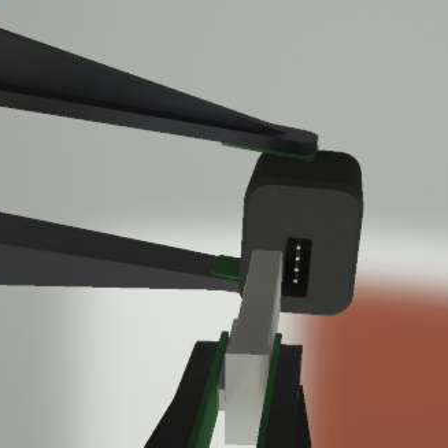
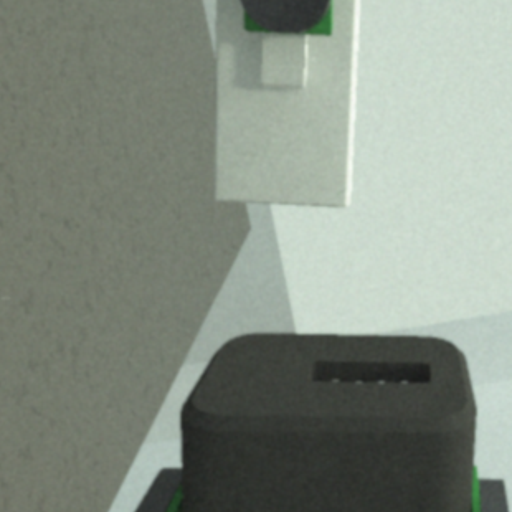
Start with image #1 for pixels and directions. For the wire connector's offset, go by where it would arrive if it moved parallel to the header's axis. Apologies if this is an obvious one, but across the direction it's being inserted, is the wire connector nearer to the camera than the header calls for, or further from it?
nearer
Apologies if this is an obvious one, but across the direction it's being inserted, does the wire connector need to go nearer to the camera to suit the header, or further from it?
further
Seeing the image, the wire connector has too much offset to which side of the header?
The left
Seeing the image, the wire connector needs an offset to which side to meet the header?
The right
